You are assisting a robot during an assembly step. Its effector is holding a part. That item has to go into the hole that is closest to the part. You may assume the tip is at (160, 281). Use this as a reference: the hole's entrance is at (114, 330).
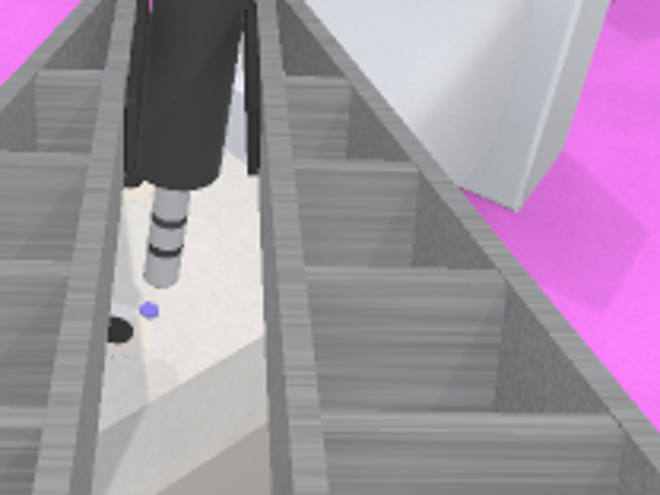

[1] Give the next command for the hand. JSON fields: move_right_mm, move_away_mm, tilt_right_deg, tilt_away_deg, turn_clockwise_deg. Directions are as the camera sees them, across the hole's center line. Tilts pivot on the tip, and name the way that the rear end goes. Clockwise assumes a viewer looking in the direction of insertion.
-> {"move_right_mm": -3.2, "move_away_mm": -0.7, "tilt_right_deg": 5, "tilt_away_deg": -4, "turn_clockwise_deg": 0}

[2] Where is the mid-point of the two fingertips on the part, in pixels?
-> (196, 6)

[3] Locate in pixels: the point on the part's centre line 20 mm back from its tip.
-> (183, 112)

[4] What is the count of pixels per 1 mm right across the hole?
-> 9.9

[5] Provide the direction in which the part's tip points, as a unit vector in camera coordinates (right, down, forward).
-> [-0.16, 0.86, 0.49]

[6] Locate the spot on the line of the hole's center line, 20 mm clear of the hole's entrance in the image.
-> (150, 180)

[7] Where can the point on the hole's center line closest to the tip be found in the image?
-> (127, 278)

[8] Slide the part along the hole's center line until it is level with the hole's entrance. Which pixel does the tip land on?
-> (147, 332)

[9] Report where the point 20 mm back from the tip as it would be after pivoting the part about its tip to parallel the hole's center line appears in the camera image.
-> (200, 124)
